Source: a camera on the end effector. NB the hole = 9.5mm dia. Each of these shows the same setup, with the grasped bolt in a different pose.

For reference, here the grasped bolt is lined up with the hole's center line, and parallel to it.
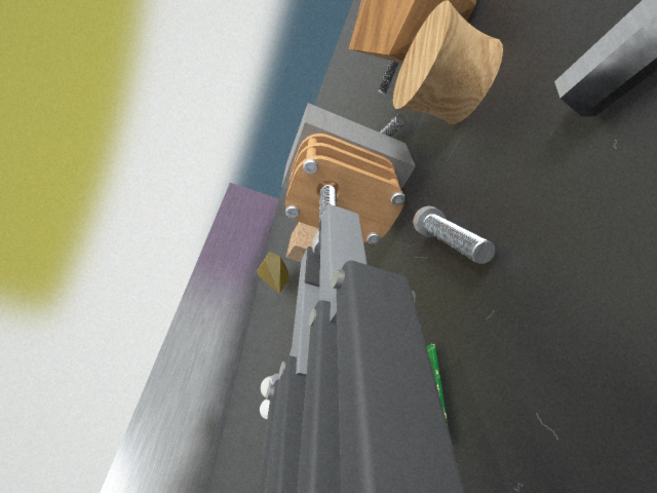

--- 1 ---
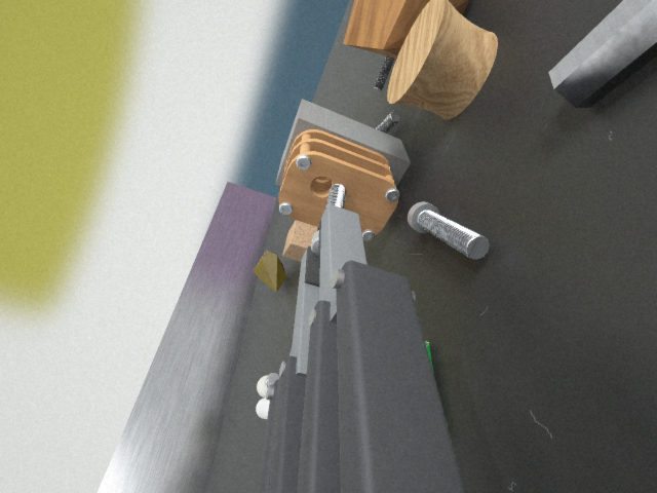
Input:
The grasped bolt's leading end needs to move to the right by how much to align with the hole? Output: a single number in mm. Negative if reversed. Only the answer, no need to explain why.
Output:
-7.7
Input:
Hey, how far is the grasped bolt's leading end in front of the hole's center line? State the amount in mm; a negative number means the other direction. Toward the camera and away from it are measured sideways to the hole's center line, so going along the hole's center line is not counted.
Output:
-1.6
